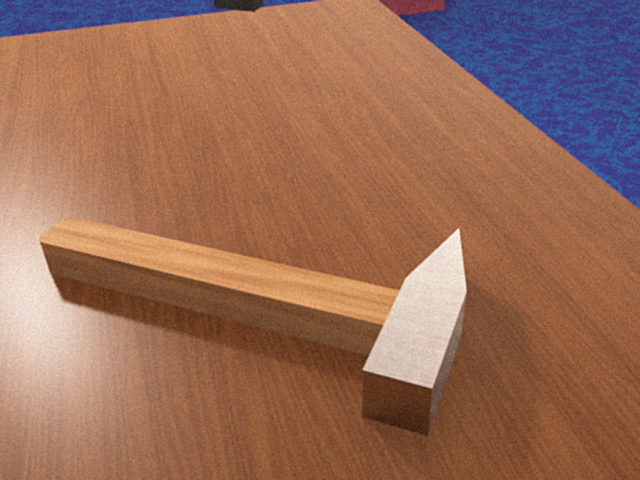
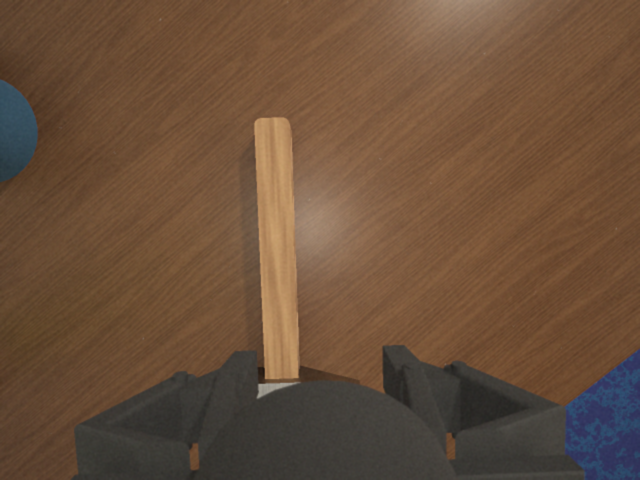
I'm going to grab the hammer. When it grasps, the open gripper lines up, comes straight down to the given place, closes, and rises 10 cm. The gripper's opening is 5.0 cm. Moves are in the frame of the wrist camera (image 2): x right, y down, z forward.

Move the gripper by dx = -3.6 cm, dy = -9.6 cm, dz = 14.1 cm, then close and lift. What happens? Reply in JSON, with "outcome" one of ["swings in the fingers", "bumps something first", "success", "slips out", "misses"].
{"outcome": "swings in the fingers"}
